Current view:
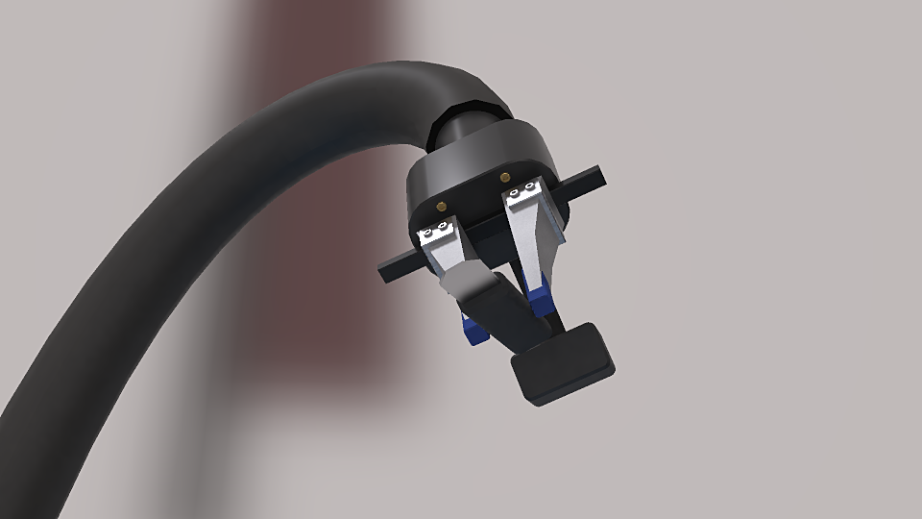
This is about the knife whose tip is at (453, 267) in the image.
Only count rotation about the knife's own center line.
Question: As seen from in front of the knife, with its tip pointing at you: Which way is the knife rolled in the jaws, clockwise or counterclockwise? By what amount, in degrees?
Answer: counterclockwise, 6°

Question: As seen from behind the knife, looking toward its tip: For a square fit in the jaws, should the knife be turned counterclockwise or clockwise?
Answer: counterclockwise
